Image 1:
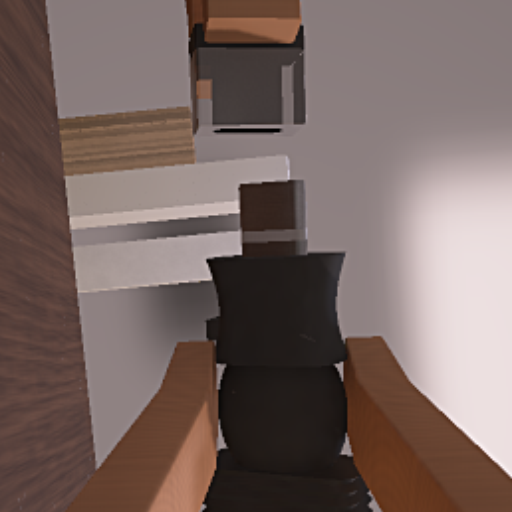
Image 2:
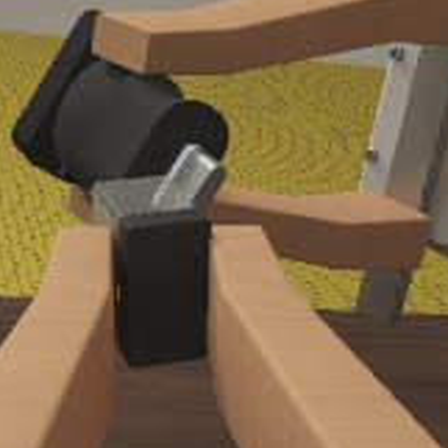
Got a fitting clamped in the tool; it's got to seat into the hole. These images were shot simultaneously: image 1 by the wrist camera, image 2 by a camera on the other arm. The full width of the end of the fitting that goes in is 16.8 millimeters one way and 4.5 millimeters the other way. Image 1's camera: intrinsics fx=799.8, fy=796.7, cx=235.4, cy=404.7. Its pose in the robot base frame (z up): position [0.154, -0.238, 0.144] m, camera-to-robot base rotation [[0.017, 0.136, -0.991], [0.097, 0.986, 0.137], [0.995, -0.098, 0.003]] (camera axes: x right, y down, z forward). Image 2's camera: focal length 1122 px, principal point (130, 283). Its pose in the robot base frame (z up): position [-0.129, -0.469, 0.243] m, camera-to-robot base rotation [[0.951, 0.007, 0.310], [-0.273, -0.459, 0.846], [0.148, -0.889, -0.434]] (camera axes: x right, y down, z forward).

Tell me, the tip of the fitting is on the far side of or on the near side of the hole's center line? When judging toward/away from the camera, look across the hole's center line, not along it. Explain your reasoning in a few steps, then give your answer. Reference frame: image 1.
Image 1: leading end at (271, 182), hole at (248, 130)
Image 2: leading end at (202, 199), hole at (131, 244)
Let g be the gap along the axis, d the offset away from image 1's camera, and s the offset to the right in image 1
s ≈ 5.3 mm
In image 1 it looks 11.7 mm out along the axis: 0.98 g + 0.19 d = 11.7
In image 2 it looks 17.8 mm across the axis (right is positive): -0.71 d + 0.7 s = 17.8
Solving: g = 15.8 mm, d = -19.8 mm
So: near side
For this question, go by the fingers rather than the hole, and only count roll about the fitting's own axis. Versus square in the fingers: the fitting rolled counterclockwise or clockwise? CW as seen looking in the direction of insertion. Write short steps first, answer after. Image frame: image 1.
Across its leading end, its midline runs from (241, 184) to (302, 179)
Square in the fingers, that would run from (238, 184) to (304, 180)
So it's rolled about 24° counterclockwise
So: counterclockwise
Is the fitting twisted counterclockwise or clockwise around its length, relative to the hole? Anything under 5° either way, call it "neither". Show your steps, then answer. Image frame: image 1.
Across its leading end, its midline runs from (241, 184) to (302, 179)
Matched to the hole, that would run from (238, 183) to (303, 180)
So it's rolled about 35° counterclockwise
So: counterclockwise
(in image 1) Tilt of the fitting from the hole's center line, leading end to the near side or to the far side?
near side
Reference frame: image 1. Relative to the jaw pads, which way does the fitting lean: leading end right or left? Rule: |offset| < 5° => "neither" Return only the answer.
neither
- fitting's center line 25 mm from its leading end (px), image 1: (276, 287)
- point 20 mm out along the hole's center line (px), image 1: (251, 209)
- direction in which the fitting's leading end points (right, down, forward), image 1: [-0.06, -0.97, -0.23]
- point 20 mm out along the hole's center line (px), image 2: (104, 209)
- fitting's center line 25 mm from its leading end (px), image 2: (156, 160)
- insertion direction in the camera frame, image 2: [0.28, 0.41, -0.87]
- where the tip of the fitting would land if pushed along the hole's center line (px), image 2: (229, 226)
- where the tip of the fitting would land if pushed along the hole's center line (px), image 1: (269, 112)
